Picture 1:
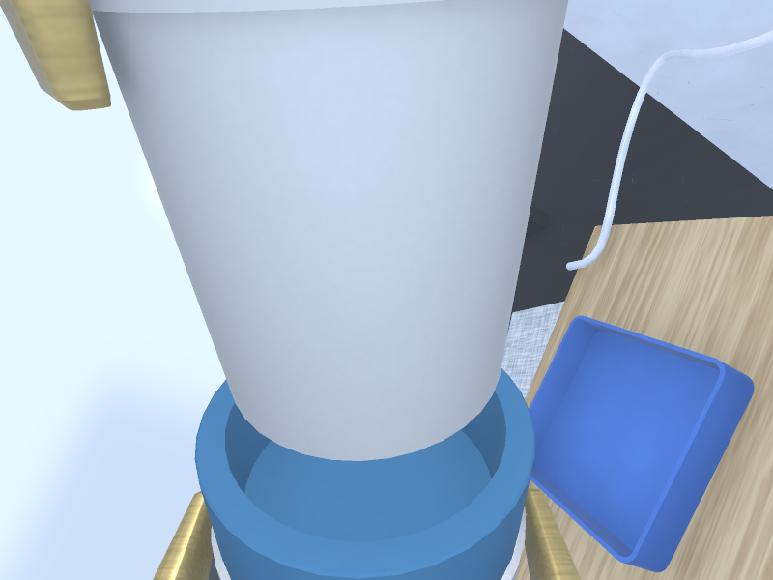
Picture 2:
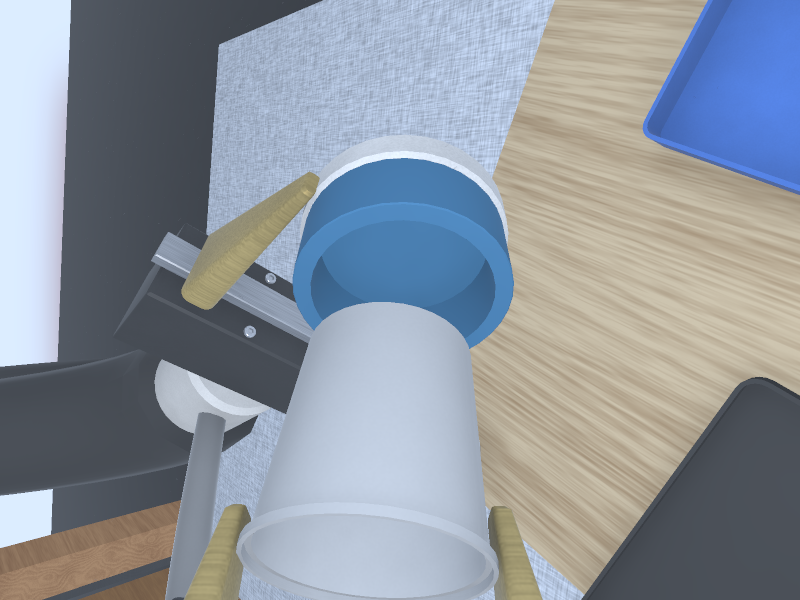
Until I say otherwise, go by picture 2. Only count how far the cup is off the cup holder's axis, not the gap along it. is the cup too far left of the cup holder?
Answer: yes
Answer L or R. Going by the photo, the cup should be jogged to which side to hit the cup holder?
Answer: R
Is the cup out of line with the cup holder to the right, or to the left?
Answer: left
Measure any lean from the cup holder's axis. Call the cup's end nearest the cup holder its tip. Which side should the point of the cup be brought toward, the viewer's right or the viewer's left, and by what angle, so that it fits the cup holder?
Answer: The viewer's left, 3°
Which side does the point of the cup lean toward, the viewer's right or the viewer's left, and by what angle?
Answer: The viewer's right, 3°
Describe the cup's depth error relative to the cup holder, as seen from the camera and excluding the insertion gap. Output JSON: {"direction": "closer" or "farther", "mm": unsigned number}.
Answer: {"direction": "farther", "mm": 5.2}
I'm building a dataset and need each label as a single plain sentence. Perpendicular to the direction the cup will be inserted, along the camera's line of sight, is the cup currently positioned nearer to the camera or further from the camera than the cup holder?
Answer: It is positioned further from the camera.
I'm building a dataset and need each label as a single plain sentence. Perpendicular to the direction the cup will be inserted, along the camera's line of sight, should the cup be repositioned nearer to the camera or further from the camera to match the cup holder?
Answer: It should be repositioned nearer to the camera.
